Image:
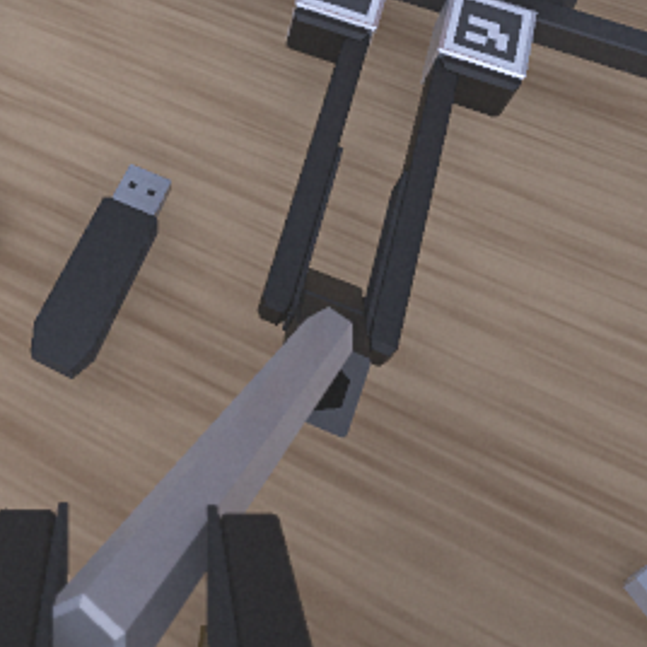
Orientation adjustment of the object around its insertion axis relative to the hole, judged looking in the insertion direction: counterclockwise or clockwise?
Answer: clockwise

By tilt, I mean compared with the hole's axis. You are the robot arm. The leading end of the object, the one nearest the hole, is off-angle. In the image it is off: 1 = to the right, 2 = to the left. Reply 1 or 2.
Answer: 1

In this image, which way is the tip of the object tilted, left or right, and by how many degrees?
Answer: Right, 12 degrees

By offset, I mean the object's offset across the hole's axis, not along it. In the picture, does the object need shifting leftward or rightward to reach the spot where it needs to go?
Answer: It needs shifting leftward.

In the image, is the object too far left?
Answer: No

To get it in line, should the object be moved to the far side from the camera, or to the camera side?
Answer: To the far side from the camera, 9 mm.
